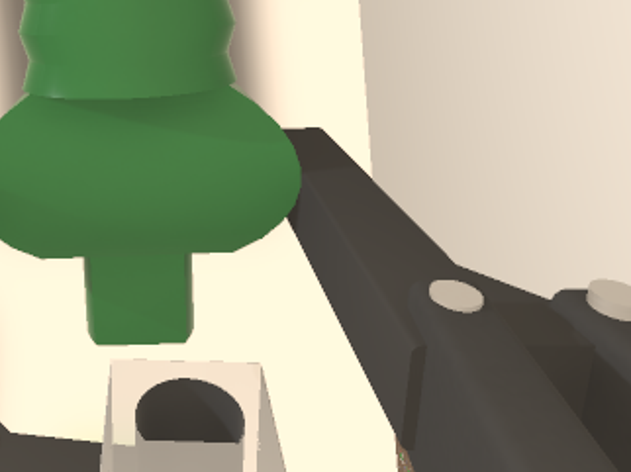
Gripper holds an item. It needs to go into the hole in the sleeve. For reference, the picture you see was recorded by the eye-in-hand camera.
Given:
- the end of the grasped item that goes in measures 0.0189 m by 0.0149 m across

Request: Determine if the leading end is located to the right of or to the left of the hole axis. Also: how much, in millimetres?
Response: left, 8.6 mm
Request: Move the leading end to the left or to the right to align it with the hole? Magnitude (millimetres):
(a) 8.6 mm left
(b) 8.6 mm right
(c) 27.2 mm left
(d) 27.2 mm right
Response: b
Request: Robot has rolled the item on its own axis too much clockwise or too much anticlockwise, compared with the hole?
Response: anticlockwise
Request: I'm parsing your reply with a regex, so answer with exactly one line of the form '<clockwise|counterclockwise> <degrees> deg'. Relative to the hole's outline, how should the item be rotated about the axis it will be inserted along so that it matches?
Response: clockwise 2 deg
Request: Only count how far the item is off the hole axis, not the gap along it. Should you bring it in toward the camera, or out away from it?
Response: In toward the camera
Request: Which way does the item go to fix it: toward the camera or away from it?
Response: Toward the camera, 4.3 mm.
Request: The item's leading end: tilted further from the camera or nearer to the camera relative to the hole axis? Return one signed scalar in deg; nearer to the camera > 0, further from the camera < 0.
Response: 6
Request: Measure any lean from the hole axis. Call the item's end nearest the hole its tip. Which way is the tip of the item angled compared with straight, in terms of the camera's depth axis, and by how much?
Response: Toward the camera, 6°
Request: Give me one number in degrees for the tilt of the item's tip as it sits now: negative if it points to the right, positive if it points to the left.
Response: -2°
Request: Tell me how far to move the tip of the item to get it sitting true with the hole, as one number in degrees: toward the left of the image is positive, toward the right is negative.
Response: 2°
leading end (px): (140, 328)
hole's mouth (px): (189, 416)
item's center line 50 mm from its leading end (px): (127, 47)
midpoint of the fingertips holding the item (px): (133, 159)
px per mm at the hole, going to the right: 5.7
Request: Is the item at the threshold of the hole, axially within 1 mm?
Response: no
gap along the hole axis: 14.3 mm
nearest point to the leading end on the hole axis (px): (190, 346)
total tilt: 7°
